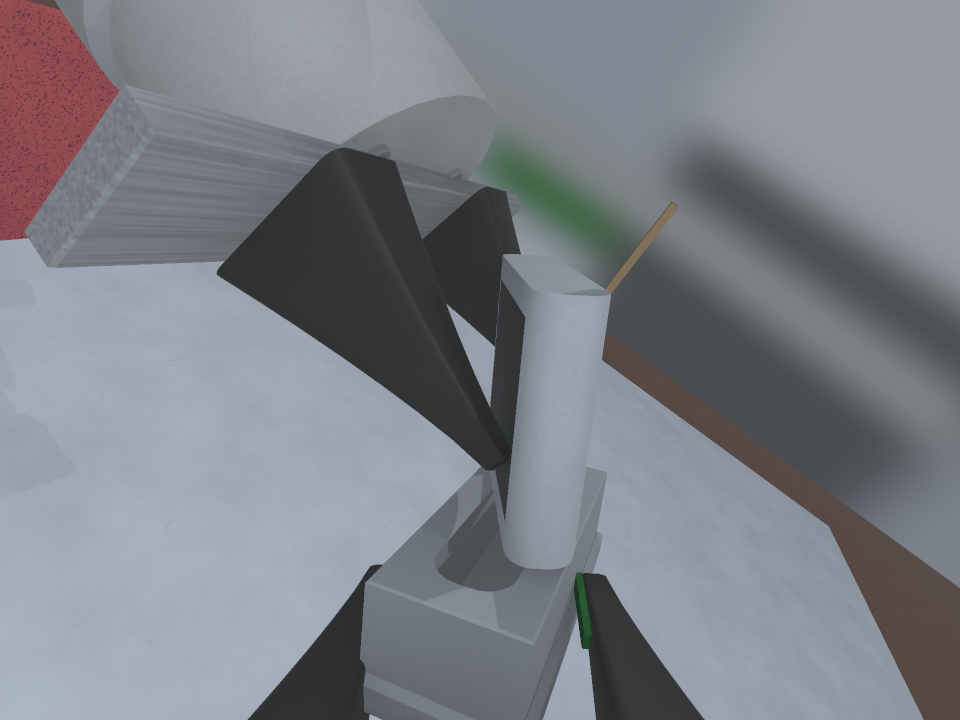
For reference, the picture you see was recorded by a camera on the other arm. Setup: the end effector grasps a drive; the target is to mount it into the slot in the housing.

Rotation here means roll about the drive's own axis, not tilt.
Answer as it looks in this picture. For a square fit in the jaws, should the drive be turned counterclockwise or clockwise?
clockwise
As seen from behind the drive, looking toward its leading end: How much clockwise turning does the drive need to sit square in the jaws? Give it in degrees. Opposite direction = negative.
+24.6
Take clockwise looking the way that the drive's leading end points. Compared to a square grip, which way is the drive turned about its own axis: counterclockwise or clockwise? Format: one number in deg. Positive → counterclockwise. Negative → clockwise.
+24.6
